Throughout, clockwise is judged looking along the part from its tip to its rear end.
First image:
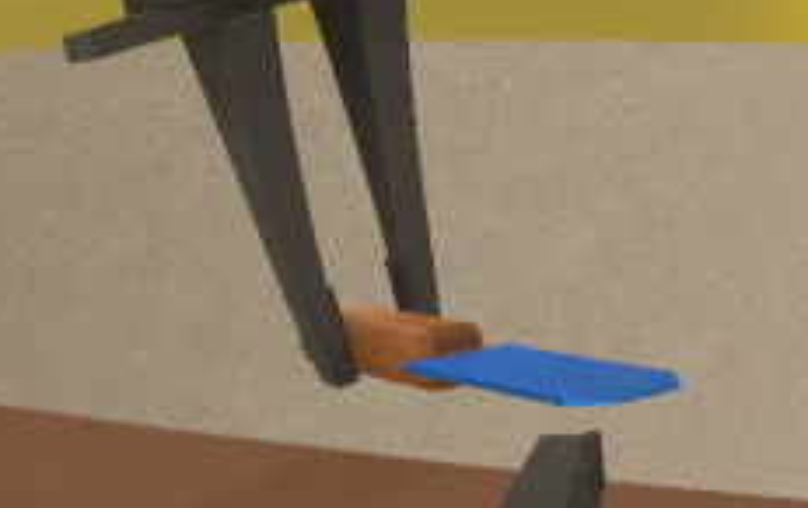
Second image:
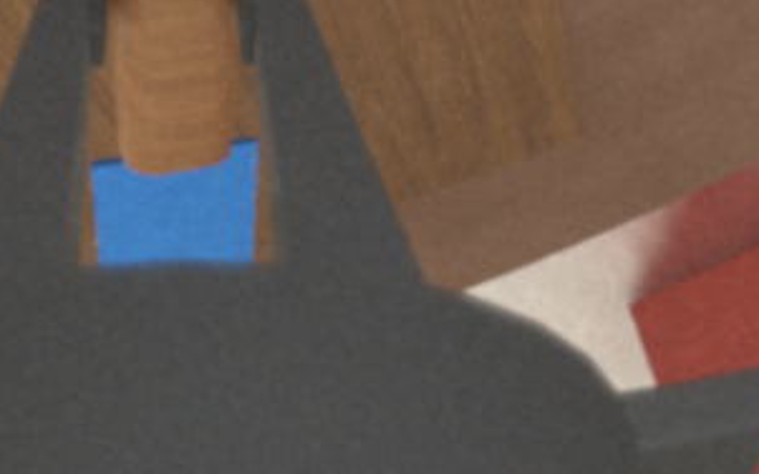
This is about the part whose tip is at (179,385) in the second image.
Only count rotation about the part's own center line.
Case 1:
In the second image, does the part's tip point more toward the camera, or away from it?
Away

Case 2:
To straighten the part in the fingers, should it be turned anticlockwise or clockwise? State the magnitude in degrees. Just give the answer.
11° anticlockwise

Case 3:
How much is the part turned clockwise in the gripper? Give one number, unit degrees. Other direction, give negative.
+11
